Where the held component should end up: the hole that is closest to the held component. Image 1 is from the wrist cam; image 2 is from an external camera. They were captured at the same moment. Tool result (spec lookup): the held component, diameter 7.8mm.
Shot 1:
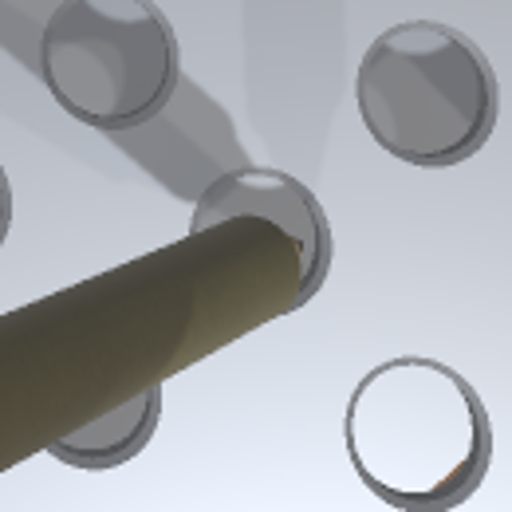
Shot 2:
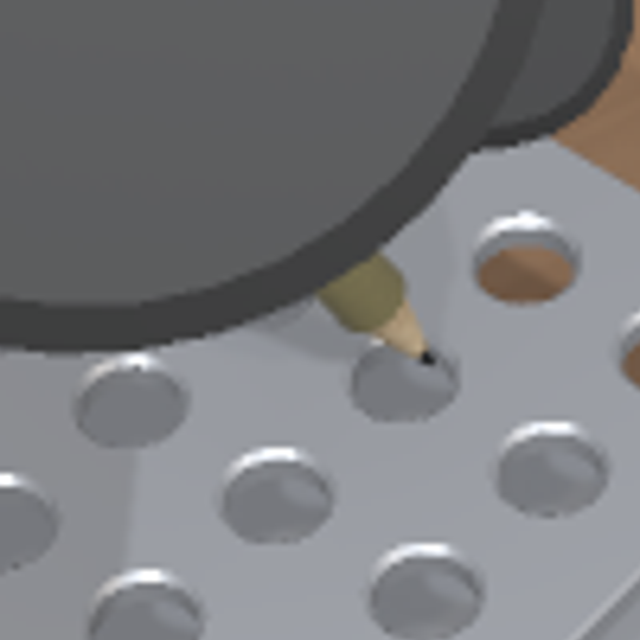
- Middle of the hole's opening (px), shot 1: (260, 241)
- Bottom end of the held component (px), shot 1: (298, 244)
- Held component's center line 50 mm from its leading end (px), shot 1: (90, 347)
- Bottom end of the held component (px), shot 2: (431, 363)
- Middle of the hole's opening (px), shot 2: (402, 375)
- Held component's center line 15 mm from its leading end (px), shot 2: (361, 288)
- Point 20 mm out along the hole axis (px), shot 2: (391, 247)
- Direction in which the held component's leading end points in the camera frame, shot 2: [0.38, 0.48, 0.79]
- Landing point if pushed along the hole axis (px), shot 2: (431, 371)
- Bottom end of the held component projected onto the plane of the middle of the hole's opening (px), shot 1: (296, 242)
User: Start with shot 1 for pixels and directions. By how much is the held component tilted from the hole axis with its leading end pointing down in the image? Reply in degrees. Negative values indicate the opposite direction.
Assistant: -1
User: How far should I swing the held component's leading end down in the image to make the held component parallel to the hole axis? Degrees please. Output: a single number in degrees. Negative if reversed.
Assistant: 1
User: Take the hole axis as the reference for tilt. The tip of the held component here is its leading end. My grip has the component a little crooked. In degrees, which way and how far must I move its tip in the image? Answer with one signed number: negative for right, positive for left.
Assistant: 25°
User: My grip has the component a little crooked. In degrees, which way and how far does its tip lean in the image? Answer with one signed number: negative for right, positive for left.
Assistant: -25°
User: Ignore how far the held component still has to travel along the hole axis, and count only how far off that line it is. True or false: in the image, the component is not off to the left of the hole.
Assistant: True
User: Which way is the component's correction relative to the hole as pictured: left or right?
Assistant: Left
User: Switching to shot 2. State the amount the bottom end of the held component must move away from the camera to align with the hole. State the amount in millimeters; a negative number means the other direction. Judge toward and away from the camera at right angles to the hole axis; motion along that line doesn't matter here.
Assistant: -0.3
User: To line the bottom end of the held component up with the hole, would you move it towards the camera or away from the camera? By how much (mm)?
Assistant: Towards, 0.3 mm
